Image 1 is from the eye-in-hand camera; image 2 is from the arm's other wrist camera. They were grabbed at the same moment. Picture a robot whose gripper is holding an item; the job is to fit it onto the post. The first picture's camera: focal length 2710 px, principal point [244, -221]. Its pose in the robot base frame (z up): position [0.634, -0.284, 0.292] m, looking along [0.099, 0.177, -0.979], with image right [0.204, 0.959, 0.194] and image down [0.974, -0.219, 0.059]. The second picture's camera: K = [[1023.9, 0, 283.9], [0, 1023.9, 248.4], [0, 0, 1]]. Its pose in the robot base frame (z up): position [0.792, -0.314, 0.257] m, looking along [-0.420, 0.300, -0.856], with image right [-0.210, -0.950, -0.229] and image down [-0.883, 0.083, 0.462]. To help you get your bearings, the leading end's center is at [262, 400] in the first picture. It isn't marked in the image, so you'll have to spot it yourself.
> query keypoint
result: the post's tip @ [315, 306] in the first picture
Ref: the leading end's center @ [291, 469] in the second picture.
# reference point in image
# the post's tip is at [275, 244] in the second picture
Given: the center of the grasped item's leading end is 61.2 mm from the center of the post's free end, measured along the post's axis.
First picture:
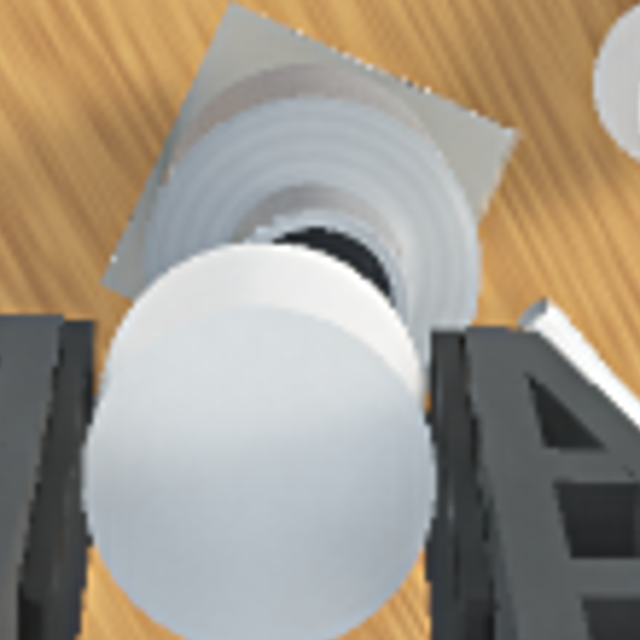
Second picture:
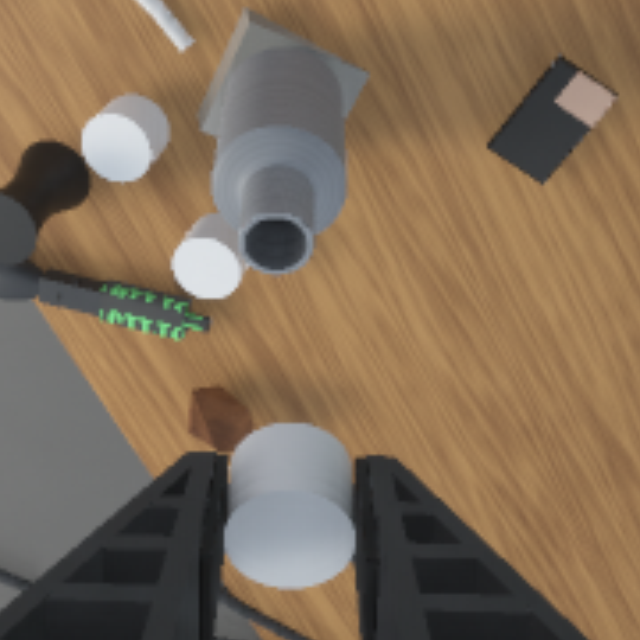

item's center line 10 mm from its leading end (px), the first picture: [260, 448]
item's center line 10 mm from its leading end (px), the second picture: [290, 512]
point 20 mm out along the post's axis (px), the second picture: [272, 300]
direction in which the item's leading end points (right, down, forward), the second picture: [0.02, -0.48, 0.88]
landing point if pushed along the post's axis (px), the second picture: [296, 259]
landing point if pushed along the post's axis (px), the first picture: [265, 261]

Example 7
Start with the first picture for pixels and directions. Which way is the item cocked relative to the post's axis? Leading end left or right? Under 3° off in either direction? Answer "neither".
neither

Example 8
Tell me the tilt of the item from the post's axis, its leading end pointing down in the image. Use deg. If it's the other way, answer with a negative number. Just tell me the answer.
-5

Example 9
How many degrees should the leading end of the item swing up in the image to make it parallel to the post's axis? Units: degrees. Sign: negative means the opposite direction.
-5

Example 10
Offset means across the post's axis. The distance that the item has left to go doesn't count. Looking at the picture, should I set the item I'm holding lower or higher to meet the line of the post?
lower

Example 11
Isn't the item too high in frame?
Yes
